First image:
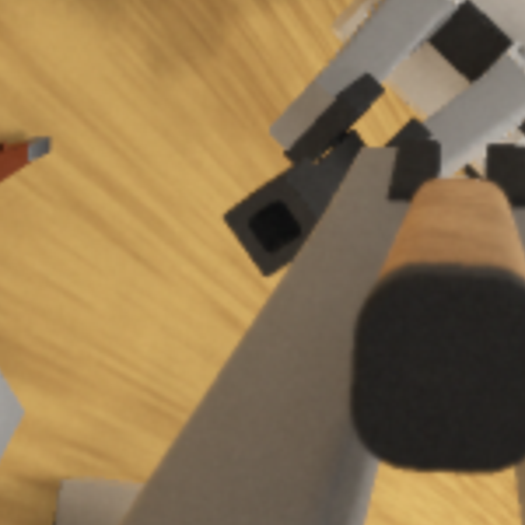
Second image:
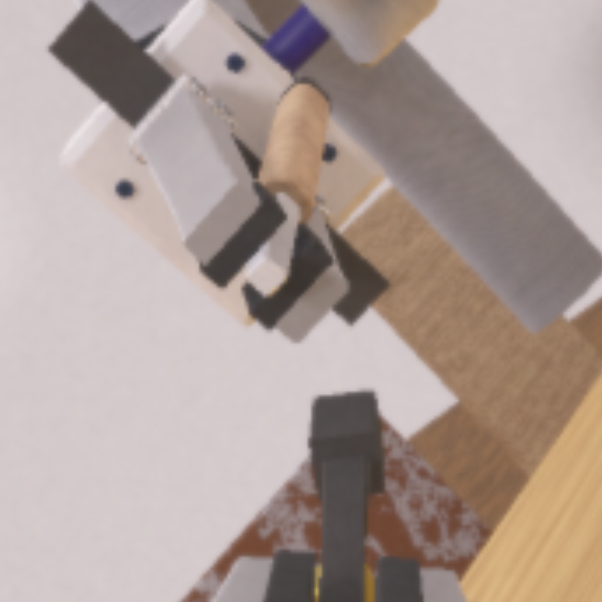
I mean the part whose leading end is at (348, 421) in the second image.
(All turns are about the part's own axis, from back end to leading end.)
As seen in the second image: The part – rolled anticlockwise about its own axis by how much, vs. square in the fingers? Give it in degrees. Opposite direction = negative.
12
